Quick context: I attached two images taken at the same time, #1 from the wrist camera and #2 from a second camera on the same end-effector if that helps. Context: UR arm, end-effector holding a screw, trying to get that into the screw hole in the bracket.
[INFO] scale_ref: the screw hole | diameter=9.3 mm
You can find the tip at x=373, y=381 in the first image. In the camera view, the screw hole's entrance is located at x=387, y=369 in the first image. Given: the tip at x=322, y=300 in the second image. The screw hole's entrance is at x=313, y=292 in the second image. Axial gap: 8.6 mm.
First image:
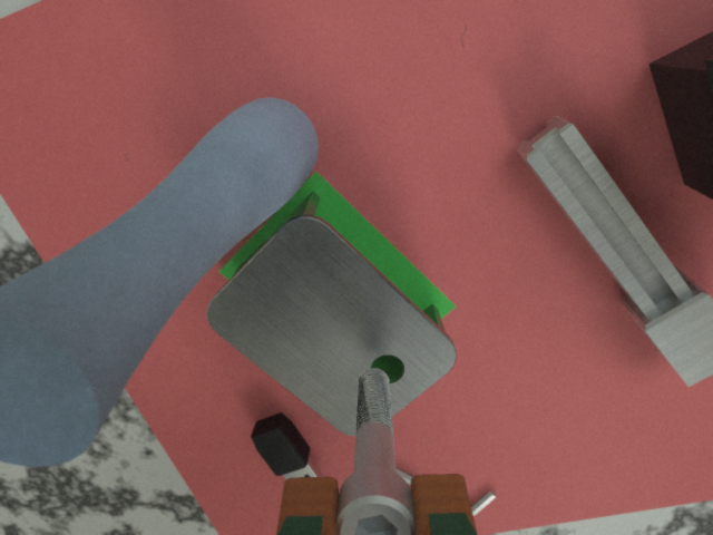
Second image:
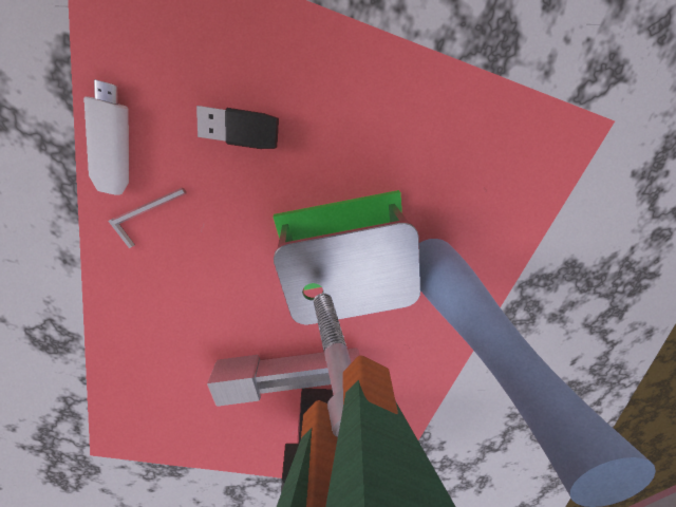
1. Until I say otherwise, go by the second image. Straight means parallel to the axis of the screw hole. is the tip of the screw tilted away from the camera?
no
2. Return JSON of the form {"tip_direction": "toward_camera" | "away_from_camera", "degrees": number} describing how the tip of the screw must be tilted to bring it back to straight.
{"tip_direction": "away_from_camera", "degrees": 4}
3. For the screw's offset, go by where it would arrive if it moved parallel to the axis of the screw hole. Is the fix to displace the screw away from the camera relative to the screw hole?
Yes
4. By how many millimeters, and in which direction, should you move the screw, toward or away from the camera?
2 mm away from the camera
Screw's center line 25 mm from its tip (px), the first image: x=374, y=436
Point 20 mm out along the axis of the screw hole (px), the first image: x=391, y=417
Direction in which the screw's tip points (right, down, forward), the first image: [0.03, -0.23, 0.97]
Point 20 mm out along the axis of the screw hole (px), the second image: x=313, y=323
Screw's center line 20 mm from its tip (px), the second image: x=332, y=337
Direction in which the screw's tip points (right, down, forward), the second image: [-0.20, -0.54, 0.82]
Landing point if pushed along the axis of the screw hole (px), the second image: x=321, y=287
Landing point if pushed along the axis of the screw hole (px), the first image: x=373, y=363
